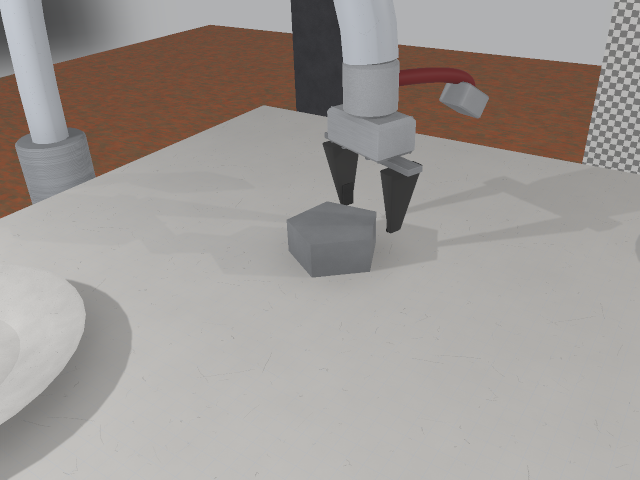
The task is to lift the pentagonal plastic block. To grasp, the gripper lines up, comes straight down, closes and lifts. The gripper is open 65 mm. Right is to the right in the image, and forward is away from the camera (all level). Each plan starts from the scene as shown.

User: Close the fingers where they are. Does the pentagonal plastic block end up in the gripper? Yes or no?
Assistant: No

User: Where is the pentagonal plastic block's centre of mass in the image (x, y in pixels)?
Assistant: (334, 238)

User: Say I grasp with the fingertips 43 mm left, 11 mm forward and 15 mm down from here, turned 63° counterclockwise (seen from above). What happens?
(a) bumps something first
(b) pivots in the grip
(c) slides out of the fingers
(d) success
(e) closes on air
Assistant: c

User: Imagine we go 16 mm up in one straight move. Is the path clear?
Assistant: Yes.

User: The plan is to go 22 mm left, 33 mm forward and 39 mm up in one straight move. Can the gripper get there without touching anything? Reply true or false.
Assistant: true
